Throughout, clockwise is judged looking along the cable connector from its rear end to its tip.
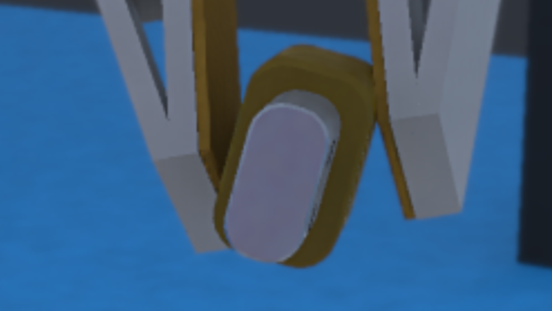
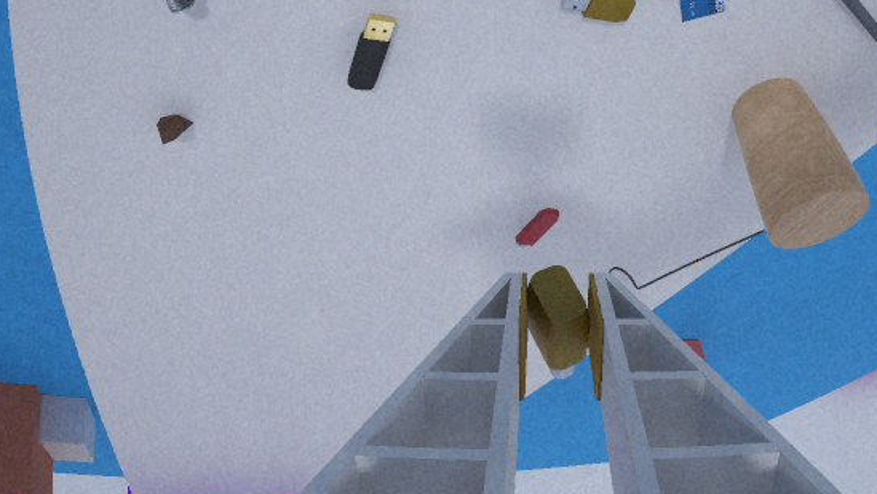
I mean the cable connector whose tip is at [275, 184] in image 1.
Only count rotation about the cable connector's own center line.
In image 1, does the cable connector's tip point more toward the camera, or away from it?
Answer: toward
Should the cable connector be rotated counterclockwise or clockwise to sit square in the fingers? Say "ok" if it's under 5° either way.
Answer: clockwise
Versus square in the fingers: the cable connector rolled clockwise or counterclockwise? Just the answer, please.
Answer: counterclockwise
